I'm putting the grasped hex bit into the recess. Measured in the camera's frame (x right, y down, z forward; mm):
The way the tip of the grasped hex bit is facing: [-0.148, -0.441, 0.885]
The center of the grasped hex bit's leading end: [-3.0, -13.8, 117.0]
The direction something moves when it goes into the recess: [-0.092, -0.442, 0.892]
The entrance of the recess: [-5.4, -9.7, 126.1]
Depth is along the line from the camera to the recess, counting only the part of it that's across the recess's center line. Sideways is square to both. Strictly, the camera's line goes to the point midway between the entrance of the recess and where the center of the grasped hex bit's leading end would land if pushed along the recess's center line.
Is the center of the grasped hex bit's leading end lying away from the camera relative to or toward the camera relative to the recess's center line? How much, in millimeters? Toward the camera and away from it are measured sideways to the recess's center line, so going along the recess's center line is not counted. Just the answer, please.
Toward, 7 mm
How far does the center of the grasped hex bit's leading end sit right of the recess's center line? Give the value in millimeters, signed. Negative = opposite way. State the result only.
3
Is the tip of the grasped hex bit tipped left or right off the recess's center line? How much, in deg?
Left, 3°
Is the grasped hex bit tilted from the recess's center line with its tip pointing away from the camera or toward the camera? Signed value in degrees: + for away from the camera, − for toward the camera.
-1
